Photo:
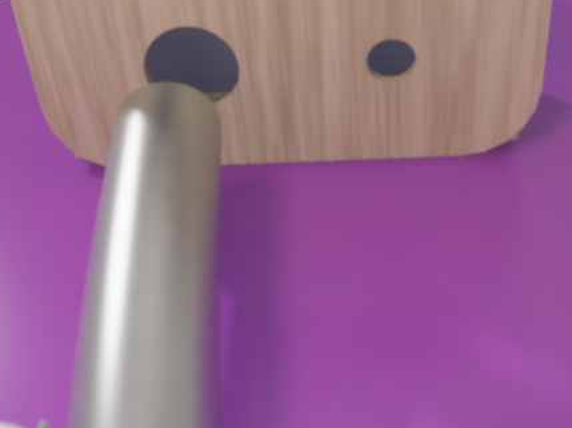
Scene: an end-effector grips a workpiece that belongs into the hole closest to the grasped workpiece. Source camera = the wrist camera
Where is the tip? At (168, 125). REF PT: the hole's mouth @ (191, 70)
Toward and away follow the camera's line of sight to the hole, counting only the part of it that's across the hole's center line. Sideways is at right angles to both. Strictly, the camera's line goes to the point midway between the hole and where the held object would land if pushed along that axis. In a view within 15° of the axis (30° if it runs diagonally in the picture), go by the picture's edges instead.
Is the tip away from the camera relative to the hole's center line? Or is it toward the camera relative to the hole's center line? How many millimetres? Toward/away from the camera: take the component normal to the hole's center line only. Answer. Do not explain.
Away, 1.8 mm
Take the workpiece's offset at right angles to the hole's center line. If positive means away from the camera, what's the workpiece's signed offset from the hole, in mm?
+1.8 mm
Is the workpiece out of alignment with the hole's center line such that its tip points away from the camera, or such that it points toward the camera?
Toward
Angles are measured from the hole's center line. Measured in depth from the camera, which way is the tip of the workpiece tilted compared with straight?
Toward the camera
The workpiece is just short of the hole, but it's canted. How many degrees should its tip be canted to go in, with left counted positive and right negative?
-8°
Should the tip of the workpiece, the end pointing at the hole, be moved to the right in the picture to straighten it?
Yes
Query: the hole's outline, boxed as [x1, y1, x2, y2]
[143, 26, 239, 111]
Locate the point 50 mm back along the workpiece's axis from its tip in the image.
(148, 347)
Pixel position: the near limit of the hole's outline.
(206, 29)
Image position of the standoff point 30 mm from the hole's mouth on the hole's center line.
(162, 154)
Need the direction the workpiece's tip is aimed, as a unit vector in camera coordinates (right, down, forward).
[-0.14, -0.66, 0.73]
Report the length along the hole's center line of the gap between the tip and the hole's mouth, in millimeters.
18.7 mm
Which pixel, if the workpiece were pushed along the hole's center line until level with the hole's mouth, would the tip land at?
(186, 76)
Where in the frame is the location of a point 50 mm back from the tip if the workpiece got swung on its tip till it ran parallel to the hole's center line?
(104, 327)
